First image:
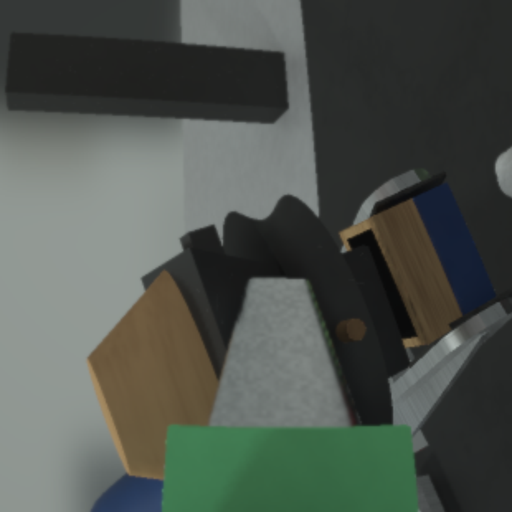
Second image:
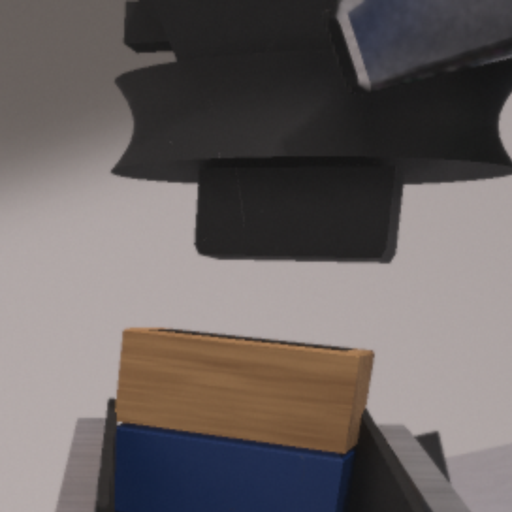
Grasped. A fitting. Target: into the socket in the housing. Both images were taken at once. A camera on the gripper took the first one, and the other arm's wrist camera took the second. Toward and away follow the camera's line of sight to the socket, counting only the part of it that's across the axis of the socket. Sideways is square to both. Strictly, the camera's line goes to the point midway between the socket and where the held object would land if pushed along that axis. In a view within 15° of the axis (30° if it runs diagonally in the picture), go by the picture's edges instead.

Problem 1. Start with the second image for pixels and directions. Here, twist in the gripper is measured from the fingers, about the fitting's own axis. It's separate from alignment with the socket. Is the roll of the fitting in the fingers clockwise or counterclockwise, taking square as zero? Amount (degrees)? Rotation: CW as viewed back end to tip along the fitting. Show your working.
Across its tip, its midline runs from [208, 257] to [385, 260]
Square in the fingers, that would run from [207, 254] to [379, 263]
So it's rolled about 28° clockwise
Answer: Clockwise, 28°
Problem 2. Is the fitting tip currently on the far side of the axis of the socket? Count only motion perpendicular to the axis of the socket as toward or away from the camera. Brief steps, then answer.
The second image: tip at [294, 258], socket at [250, 339]
The first image: tip at [375, 308], socket at [381, 286]
Let g be the gap along the axis, d the offset away from the second image's camera, and s the offset to the right in the second image
s ≈ 4.6 mm
In the second image it looks 12.0 mm out along the axis: 1.0 g + 0.04 d = 12.0
In the first image it looks 3.2 mm out along the axis: 0.83 g - 0.56 d - 0.05 s = 3.2
Solving: g = 11.6 mm, d = 11.0 mm
Answer: Yes
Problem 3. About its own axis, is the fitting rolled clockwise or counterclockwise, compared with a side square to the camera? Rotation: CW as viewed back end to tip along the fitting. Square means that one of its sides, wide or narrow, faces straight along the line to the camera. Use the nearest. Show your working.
Across its tip, its midline runs from [208, 257] to [385, 260]
Square to the camera, that would run from [205, 255] to [385, 262]
So it's rolled about 12° clockwise
Answer: Clockwise
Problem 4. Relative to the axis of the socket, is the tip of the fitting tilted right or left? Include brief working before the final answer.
Tip at [294, 258]
30 mm back along its center line: [314, 34]
If it were straight, that would be at [325, 33]
The difference has a component of 11.2 px left
At about 7.32 px/mm, that's 11.2 / 7.32 = 1.5 mm
Its back end leans asin(1.5 / 30) = 3° that way, so its tip points right
Answer: Right
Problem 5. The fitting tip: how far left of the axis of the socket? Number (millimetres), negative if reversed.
-4.6
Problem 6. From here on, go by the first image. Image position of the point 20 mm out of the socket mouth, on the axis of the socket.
[314, 321]
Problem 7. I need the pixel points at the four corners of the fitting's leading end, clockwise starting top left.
[342, 256], [368, 246], [410, 362], [381, 365]
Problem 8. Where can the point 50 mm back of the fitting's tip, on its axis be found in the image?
[159, 398]
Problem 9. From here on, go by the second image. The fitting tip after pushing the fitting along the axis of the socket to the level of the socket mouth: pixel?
[283, 339]
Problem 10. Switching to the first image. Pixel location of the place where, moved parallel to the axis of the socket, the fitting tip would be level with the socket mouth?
[414, 287]
